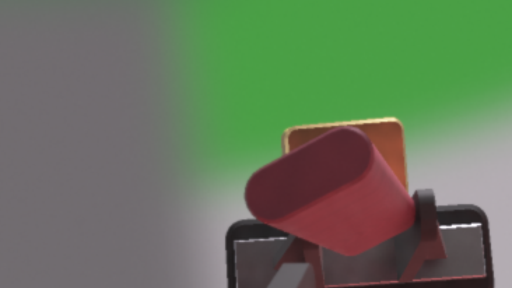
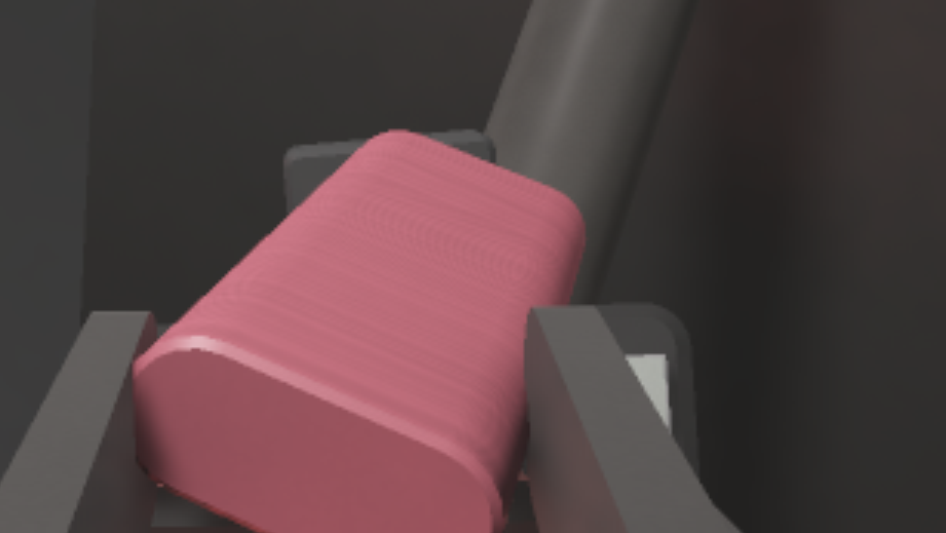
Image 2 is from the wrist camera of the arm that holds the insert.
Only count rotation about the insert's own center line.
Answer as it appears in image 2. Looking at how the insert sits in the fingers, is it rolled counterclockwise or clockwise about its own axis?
clockwise
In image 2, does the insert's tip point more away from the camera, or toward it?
away
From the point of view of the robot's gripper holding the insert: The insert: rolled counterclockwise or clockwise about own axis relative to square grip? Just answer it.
clockwise
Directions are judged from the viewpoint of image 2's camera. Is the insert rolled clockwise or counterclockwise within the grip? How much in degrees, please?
22.0 deg clockwise
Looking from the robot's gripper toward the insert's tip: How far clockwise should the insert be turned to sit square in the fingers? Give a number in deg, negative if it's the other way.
-22.0
